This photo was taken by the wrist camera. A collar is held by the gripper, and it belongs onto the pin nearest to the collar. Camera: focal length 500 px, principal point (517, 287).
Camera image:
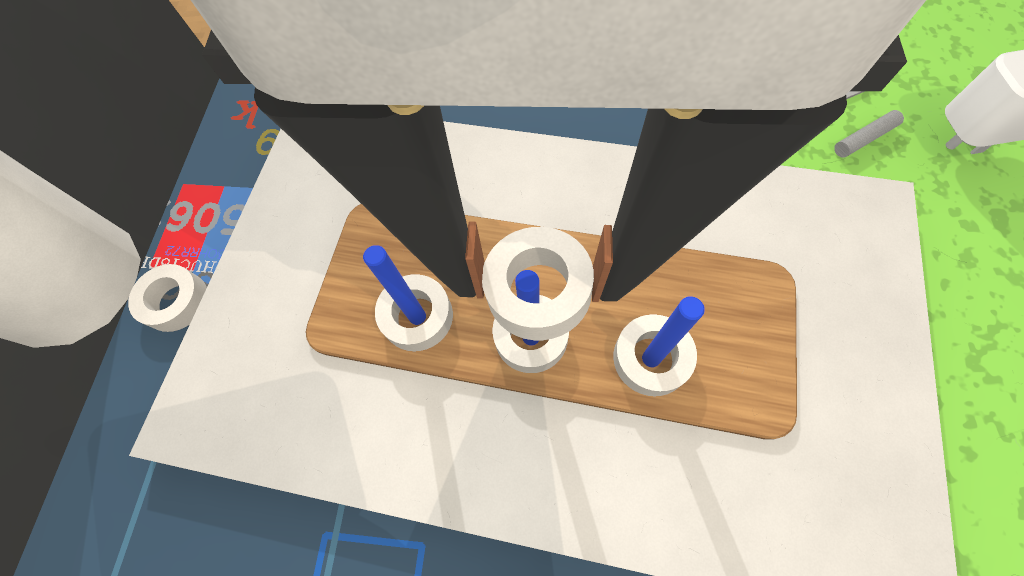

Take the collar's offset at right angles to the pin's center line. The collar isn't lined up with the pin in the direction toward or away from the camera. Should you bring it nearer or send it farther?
Farther

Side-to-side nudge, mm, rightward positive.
-4 mm

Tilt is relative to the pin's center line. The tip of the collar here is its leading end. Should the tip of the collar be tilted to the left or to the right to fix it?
The tip should be tilted to the left.
